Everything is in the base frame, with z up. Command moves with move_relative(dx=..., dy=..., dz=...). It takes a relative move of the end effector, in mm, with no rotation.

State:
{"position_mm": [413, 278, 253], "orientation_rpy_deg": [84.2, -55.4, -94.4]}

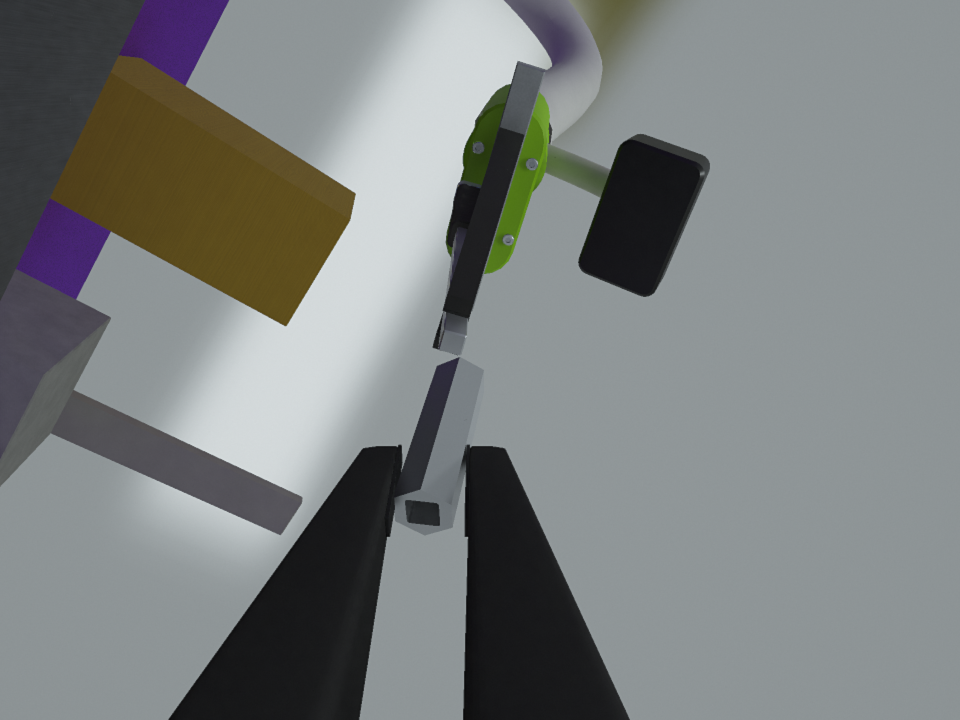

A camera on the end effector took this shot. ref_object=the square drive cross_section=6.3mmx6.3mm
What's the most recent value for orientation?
[84.2, -55.4, -94.4]
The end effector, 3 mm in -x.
move_relative(dx=-3, dy=0, dz=0)
